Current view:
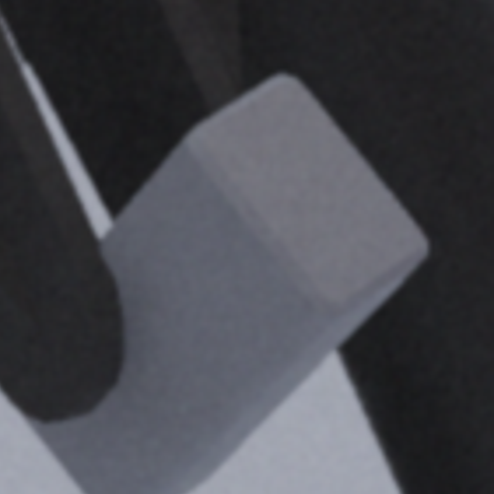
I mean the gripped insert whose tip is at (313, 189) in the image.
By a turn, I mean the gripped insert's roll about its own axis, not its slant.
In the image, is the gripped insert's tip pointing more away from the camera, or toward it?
Toward

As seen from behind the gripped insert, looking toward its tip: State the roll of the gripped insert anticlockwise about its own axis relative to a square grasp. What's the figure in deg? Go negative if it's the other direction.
-15

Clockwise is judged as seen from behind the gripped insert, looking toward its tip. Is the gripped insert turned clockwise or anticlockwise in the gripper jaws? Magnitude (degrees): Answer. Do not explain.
Clockwise, 15°

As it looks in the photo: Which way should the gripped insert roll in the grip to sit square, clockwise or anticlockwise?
Clockwise
